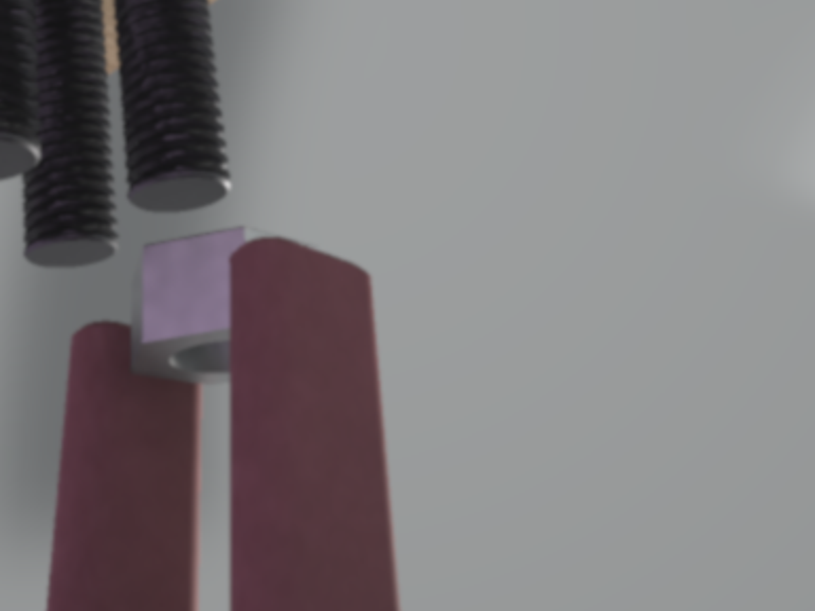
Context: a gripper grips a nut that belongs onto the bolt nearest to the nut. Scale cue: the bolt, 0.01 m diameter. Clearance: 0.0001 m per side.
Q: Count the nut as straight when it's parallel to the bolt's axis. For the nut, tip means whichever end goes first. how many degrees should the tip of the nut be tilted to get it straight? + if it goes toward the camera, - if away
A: +4°
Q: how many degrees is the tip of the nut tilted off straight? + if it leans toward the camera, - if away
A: -4°
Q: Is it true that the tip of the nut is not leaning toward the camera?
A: Yes
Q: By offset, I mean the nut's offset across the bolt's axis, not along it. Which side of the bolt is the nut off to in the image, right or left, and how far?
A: Right, 3 mm
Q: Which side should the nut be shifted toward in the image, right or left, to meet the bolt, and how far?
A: Left, 3 mm
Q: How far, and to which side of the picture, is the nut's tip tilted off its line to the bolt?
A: 4° to the right
